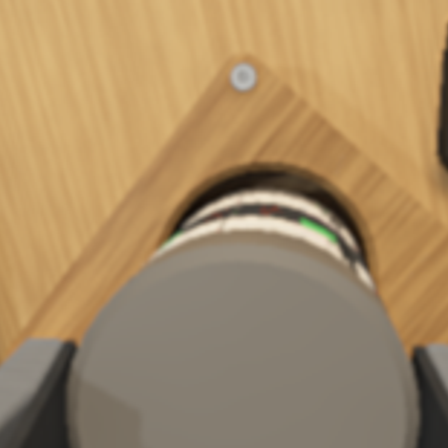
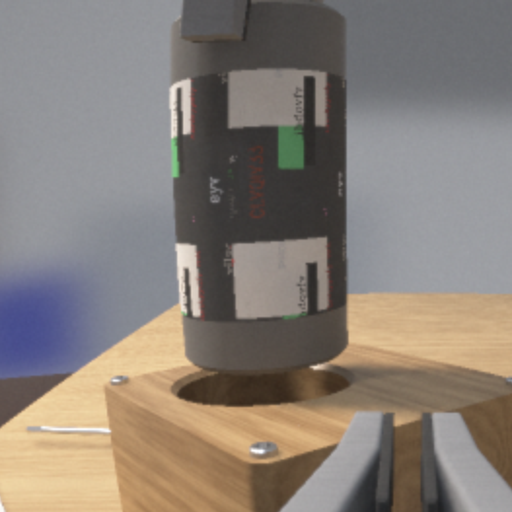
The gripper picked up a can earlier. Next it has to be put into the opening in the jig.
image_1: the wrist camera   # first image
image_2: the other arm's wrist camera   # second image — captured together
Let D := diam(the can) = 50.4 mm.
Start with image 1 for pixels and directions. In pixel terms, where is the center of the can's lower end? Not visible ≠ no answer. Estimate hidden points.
(264, 292)
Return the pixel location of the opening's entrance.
(265, 278)
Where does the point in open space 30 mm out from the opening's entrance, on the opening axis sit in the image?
(268, 300)
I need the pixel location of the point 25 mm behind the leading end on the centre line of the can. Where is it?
(260, 312)
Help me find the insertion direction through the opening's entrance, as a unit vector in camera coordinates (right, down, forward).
[0.00, -0.32, 0.95]
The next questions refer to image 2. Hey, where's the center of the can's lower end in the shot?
(266, 352)
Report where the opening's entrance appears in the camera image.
(262, 380)
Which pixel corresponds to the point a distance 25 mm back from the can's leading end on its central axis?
(262, 272)
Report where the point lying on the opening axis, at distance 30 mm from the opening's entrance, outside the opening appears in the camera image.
(258, 284)
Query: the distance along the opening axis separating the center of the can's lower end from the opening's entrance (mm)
8.9
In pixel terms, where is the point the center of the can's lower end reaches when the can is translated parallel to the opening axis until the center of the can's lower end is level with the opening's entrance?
(268, 380)
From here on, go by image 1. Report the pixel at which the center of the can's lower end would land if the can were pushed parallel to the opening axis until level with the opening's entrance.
(263, 285)
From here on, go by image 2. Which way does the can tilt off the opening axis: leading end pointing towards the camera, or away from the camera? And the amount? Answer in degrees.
3° away
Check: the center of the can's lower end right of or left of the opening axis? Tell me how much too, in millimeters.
1.7 mm right
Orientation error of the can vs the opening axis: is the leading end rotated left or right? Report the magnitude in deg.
1° right
